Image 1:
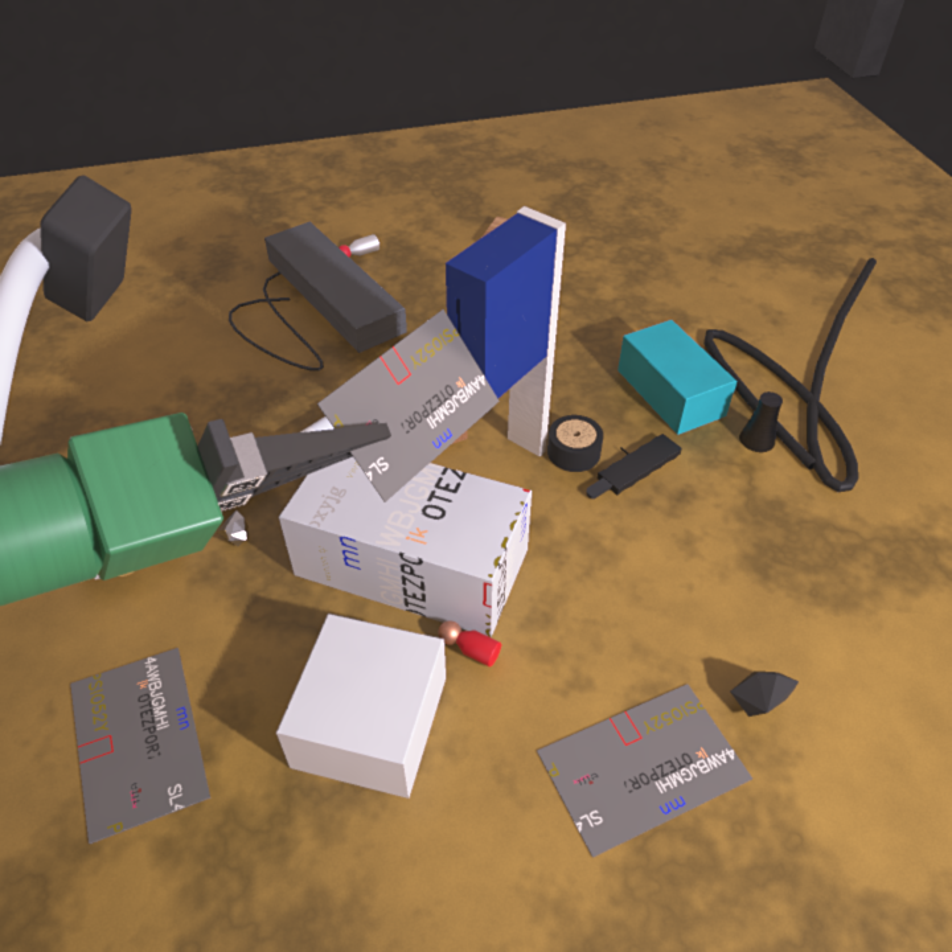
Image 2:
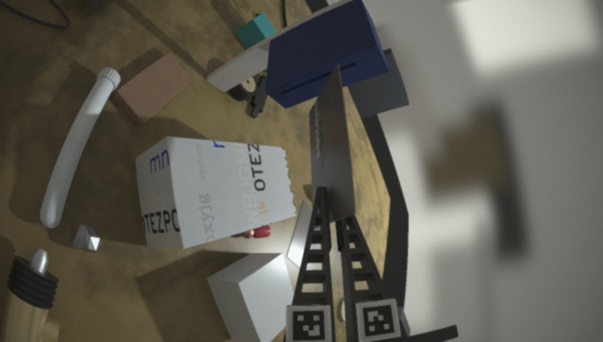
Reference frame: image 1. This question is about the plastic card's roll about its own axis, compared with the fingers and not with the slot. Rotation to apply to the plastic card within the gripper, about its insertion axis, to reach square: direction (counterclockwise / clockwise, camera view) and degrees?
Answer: counterclockwise, 15°
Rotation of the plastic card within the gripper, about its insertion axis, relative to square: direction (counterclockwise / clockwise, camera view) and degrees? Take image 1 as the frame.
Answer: clockwise, 15°
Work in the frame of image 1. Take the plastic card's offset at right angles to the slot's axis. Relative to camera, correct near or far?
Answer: Far
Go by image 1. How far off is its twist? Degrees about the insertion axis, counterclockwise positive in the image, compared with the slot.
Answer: +41
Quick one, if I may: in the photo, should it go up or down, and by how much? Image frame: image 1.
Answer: Up, 9 mm
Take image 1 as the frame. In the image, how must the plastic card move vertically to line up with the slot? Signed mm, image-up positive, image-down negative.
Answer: +9 mm
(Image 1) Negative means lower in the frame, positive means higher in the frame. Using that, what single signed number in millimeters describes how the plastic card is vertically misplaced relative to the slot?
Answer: -9 mm
